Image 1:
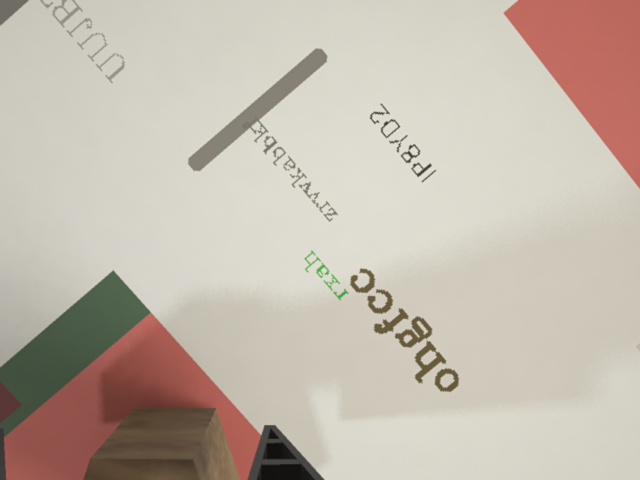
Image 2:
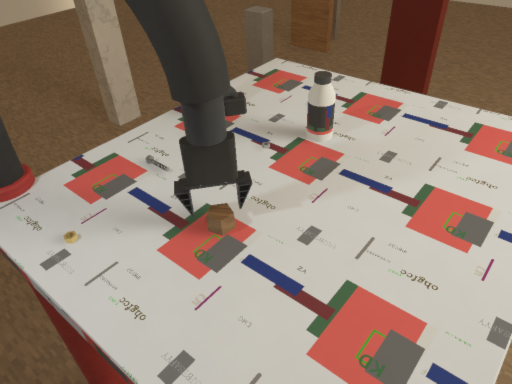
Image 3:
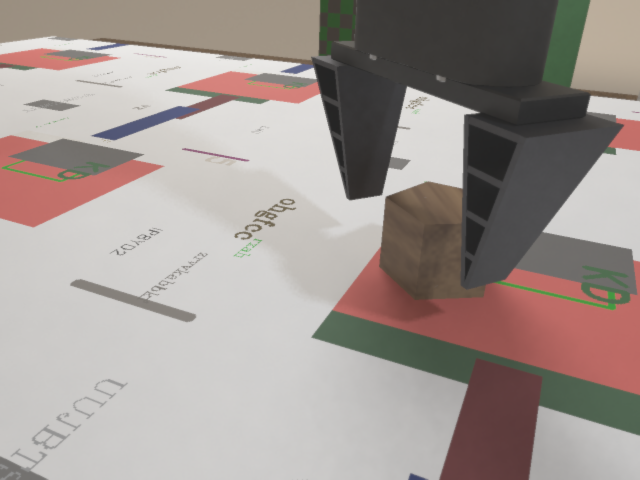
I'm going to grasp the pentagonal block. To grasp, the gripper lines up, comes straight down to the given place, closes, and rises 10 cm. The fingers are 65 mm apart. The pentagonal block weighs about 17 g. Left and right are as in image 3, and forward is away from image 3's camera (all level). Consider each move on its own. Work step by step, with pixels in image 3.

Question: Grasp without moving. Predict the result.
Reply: Open fingertips: (366, 198) and (480, 280)
Their height above the table: 21 mm
Way in: clear.
The fingers overlap it by 7 mm from their tips.
Width at the pads: 30 mm
Once gripped, the pads press on it about 20° from head-on.
Weight: about 17 g
Center of mass: (439, 239), 13 mm horizontally from the middle of where it's gripped
The pads can hold that.
Answer: It's held firmly, and lifts cleanly.

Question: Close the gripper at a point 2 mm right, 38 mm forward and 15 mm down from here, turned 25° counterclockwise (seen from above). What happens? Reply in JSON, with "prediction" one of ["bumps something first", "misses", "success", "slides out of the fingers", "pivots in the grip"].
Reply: Open fingertips: (338, 203) and (475, 251)
Their height above the table: 5 mm
Way in: a finger hits the pentagonal block at (484, 203).
Answer: {"prediction": "bumps something first"}

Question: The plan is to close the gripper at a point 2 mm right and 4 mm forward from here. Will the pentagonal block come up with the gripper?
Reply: Open fingertips: (369, 193) and (482, 272)
Their height above the table: 21 mm
Way in: clear.
The fingers overlap it by 7 mm from their tips.
Width at the pads: 32 mm
Once gripped, the pads press on it about 20° from head-on.
Weight: about 17 g
Center of mass: (439, 239), 12 mm horizontally from the middle of where it's gripped
The pads can hold that.
Answer: Yes

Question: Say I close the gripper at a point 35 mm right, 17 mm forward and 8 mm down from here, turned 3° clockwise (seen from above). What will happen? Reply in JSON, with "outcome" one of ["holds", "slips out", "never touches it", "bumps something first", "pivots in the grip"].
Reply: Open fingertips: (448, 200) and (565, 276)
Their height above the table: 13 mm
Way in: clear.
The fingers overlap it by 15 mm from their tips.
They meet a corner or a slope.
That's too steep for friction to hold.
Answer: {"outcome": "slips out"}

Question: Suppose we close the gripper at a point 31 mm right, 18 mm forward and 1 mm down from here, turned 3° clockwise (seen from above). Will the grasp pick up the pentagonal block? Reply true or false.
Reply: Open fingertips: (441, 184) and (557, 256)
Their height above the table: 20 mm
Way in: clear.
The fingers overlap it by 8 mm from their tips.
They only catch its edge, so the first finger pushes it aside.
Answer: false
